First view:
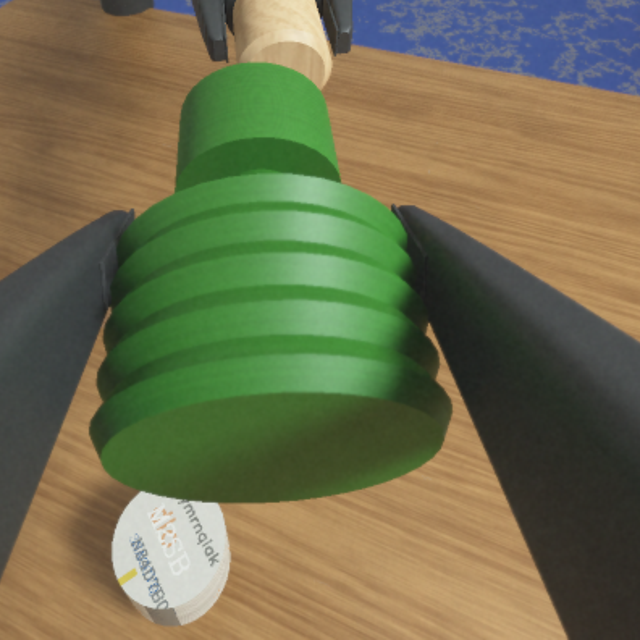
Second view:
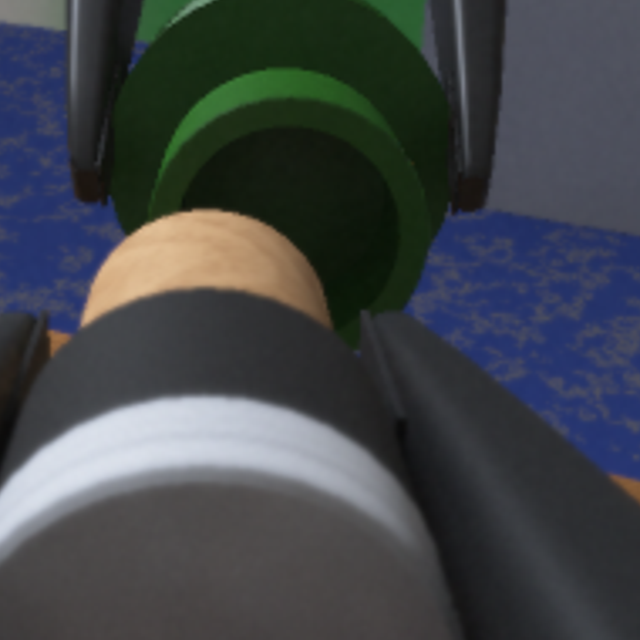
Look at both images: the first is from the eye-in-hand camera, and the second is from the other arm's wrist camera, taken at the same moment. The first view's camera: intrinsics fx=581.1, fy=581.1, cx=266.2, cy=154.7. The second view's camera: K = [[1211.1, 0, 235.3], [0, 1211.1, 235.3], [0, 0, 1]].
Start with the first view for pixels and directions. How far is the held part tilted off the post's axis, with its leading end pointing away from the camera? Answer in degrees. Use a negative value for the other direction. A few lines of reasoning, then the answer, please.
Leading end at (254, 120)
50 mm back along its center line: (266, 332)
If it were straight, that would be at (277, 328)
The difference has a component of 2.9 px away from the camera
At about 3.09 px/mm, that's 2.9 / 3.09 = 0.9 mm
Its tail end leans asin(0.9 / 50) = 1° that way, so its leading end points toward the camera
Final answer: -1

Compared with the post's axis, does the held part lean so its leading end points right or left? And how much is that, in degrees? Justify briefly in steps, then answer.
Leading end at (254, 120)
50 mm back along its center line: (266, 332)
If it were straight, that would be at (277, 328)
The difference has a component of 11.4 px left
At about 6.26 px/mm, that's 11.4 / 6.26 = 1.8 mm
Its tail end leans asin(1.8 / 50) = 2° that way, so its leading end points right
Final answer: Right, 2°

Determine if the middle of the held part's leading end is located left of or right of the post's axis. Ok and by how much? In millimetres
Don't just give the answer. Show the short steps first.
Leading end at (254, 120), post at (285, 74)
Gap along the axis ≈ 19.3 mm
Pushed straight on, it lands at (248, 68)
Its miss has a component of 35.7 px left
Scale that way ≈ 4.08 px/mm
Offset = 35.7 / 4.08 = 8.8 mm
Final answer: Left, 8.8 mm

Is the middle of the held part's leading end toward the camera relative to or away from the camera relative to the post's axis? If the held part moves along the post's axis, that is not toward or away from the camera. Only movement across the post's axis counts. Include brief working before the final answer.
The first view: leading end at (254, 120), post at (285, 74)
The second view: leading end at (287, 236), post at (207, 319)
Let g be the gap along the axis, d the offset away from the first view's camera, and s the offset to the right in the first view
s ≈ -8.8 mm
In the first view it looks 8.5 mm out along the axis: 0.61 g + 0.79 d + 0.04 s = 8.5
In the second view it looks 9.5 mm out along the axis: 0.36 g - 0.93 d + 0.09 s = 9.5
Solving: g = 19.2 mm, d = -3.6 mm
Final answer: Toward
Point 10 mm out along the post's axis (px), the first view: (290, 100)
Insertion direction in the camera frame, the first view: [-0.09, -0.70, 0.70]
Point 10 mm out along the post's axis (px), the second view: (207, 286)
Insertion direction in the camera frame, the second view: [0.02, 0.29, -0.96]
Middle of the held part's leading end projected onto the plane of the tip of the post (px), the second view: (299, 293)

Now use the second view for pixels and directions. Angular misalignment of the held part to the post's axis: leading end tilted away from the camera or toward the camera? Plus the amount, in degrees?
Toward, 1°
